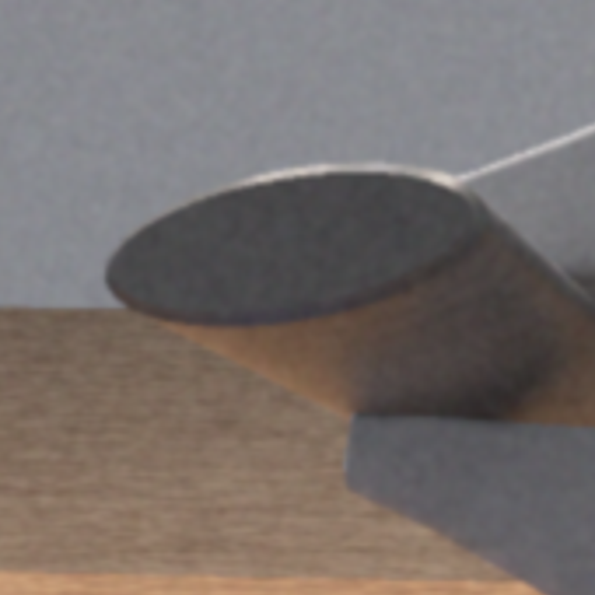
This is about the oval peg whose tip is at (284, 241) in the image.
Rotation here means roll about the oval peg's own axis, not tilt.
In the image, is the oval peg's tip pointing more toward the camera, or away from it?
Toward
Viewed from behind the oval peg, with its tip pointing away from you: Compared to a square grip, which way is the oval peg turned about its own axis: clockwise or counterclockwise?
Clockwise
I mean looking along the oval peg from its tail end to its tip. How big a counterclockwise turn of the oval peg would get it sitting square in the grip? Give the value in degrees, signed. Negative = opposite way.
+10
